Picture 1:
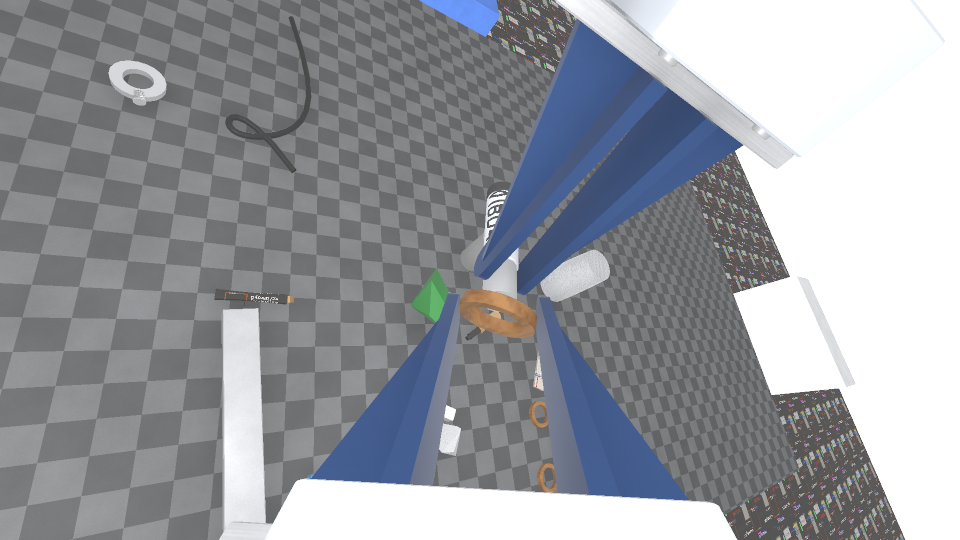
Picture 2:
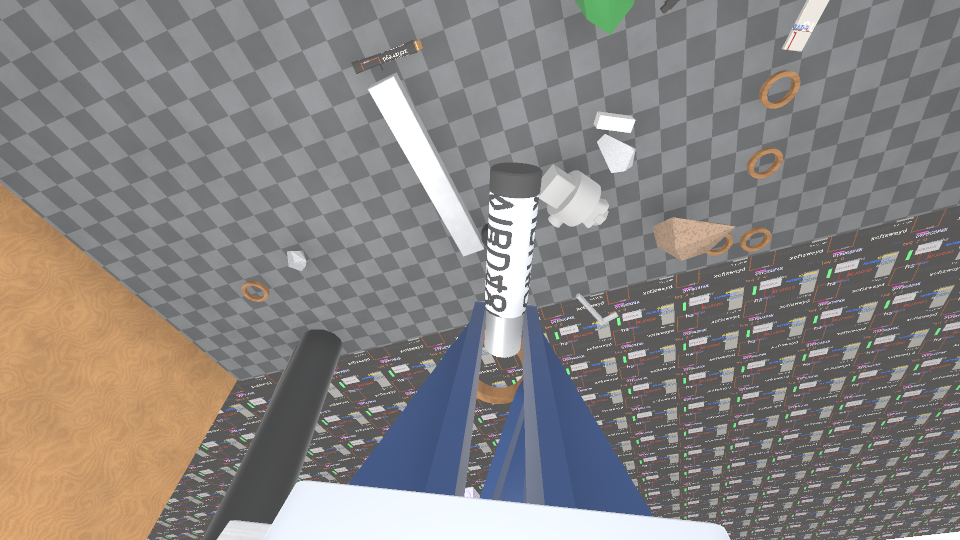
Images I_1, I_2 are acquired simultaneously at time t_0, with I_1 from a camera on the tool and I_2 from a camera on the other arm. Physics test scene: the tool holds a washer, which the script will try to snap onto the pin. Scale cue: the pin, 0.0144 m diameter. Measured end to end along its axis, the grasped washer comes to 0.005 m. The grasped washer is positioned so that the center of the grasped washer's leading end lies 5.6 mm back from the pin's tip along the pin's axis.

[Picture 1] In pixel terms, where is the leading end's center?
(499, 308)
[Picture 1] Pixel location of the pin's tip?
(499, 301)
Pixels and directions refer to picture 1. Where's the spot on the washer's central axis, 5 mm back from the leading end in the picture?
(495, 320)
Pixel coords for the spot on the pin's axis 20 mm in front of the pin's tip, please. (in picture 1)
(498, 345)
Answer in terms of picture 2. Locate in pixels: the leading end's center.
(497, 360)
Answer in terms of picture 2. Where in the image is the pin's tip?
(502, 345)
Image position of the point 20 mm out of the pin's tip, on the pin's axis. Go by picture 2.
(499, 382)
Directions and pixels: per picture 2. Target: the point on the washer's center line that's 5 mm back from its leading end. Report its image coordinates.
(495, 366)
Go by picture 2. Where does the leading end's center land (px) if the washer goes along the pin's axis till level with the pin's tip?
(498, 349)
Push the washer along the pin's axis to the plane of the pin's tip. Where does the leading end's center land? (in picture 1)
(500, 297)
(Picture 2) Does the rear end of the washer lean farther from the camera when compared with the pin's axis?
yes
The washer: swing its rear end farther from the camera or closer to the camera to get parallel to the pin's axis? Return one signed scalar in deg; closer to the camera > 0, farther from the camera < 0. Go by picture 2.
20
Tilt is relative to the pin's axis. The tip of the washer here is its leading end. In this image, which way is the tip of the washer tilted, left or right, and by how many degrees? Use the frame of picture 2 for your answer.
Right, 7 degrees
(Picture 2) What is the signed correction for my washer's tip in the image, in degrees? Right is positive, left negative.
-7°
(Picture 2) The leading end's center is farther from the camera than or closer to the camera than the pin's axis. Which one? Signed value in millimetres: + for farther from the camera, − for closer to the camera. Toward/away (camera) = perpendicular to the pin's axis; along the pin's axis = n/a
-2.8
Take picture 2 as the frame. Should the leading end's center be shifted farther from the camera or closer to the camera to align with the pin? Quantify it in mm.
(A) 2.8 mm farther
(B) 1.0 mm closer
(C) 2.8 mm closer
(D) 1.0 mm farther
A
